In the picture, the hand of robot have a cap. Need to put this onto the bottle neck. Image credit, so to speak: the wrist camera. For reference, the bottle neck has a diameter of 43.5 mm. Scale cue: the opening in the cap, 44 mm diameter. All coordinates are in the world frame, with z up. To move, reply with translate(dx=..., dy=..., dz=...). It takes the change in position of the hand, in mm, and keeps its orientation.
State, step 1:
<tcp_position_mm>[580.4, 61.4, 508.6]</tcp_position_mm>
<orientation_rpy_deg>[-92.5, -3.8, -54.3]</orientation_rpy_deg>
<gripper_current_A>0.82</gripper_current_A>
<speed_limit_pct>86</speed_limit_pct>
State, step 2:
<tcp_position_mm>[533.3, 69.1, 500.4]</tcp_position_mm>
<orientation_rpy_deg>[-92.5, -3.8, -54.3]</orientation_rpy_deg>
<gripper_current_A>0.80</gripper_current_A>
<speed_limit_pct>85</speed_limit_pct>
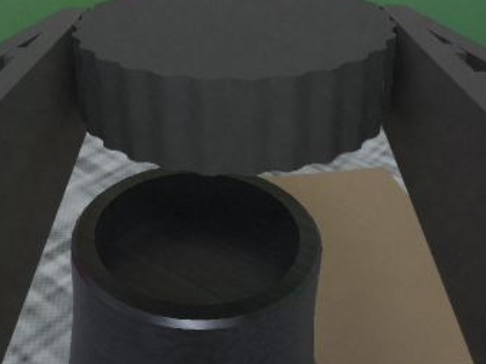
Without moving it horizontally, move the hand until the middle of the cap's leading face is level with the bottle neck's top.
translate(dx=0.0, dy=0.0, dz=-26.3)
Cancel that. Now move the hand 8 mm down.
translate(dx=0.0, dy=0.0, dz=-8.0)
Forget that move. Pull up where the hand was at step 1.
[580.4, 61.4, 508.6]
